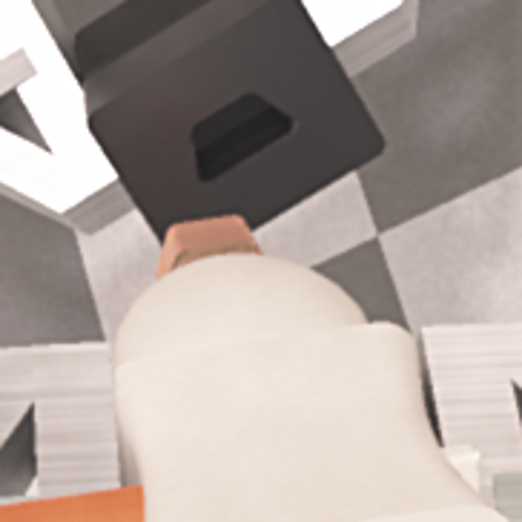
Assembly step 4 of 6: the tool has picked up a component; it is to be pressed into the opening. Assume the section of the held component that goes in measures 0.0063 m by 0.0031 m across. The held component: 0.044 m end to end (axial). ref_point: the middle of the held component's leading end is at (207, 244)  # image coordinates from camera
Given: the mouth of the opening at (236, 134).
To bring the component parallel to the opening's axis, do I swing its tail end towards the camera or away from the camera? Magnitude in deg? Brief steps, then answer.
Tip at (207, 244)
30 mm back along its center line: (280, 475)
If it were straight, that would be at (270, 465)
The difference has a component of 12.0 px away from the camera
At about 20.92 px/mm, that's 12.0 / 20.92 = 0.6 mm
Its tail end leans asin(0.6 / 30) = 1° that way, so its tip points towards the camera
So: Towards, 1 degree
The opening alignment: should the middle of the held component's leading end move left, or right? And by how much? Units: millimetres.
Right, 3.6 mm
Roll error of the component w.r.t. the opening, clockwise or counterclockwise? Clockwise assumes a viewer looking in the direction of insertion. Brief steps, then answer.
Across its tip, its midline runs from (154, 252) to (261, 236)
Matched to the opening, that would run from (161, 272) to (254, 216)
So it's rolled about 24° clockwise
So: Clockwise
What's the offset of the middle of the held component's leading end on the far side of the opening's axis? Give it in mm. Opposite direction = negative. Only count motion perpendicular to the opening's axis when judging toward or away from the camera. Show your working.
Tip at (207, 244), opening at (236, 134)
Gap along the axis ≈ 11.1 mm
Pushed straight in, it lands at (191, 186)
Its miss has a component of 35.0 px away from the camera
Scale that way ≈ 15.79 px/mm
Offset = 35.0 / 15.79 = 2.2 mm
So: +2.2
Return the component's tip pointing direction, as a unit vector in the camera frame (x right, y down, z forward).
[-0.05, -0.43, 0.90]
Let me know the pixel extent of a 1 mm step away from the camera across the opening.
15.9
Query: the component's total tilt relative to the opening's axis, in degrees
1 degree
